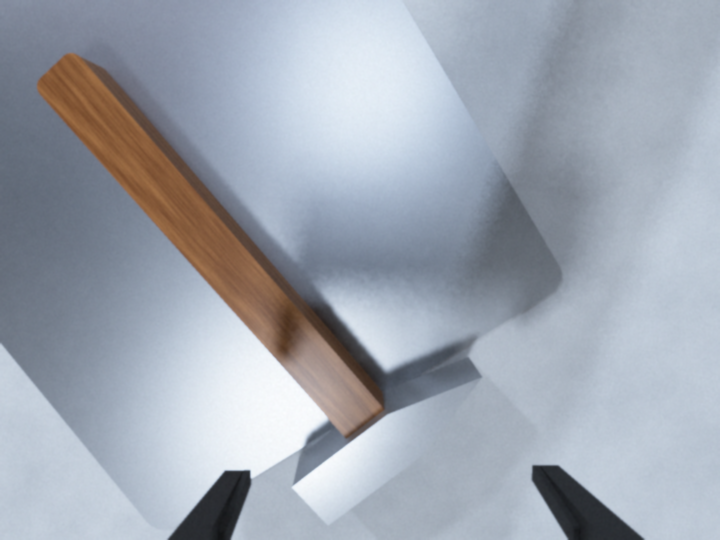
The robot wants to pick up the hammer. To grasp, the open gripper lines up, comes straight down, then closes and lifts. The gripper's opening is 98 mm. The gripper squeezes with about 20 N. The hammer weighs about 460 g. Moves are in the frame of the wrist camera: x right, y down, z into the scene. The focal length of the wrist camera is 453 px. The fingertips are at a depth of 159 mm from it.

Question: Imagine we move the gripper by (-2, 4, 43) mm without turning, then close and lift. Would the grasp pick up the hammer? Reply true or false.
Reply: false

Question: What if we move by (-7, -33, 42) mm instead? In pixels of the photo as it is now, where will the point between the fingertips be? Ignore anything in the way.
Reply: (368, 356)

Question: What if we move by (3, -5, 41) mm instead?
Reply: (391, 420)

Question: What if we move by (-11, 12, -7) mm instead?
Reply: (361, 520)
